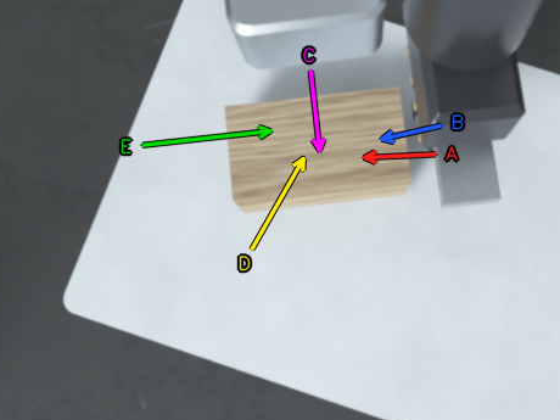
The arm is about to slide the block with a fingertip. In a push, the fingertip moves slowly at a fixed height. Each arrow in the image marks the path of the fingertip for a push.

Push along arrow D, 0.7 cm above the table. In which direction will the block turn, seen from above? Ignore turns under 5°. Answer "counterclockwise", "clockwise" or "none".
clockwise
